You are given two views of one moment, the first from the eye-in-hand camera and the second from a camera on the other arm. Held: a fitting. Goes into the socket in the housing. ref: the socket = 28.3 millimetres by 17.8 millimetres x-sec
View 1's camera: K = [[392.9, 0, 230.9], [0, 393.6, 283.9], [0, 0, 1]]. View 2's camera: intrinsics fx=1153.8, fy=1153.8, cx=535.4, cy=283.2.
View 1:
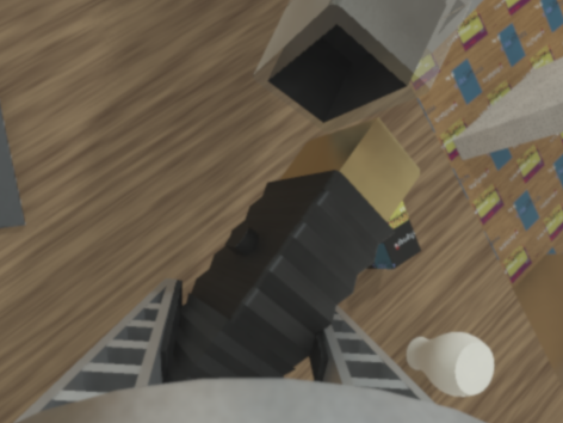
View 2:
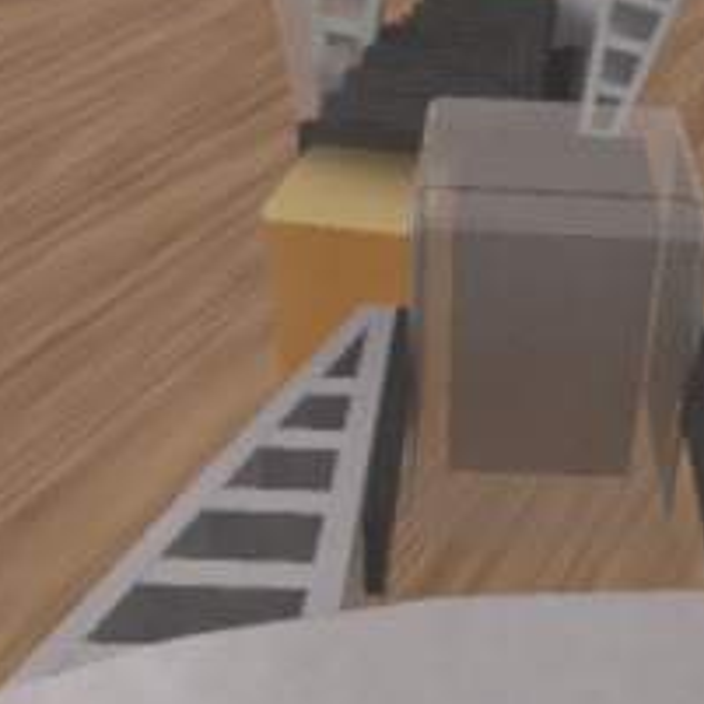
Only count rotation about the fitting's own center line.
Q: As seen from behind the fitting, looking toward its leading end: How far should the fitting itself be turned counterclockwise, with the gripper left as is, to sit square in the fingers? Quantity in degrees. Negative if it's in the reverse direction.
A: +24.2
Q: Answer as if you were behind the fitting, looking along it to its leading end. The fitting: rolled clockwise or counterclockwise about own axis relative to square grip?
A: Clockwise
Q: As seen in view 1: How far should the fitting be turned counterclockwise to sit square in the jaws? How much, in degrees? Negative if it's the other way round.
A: +24.2
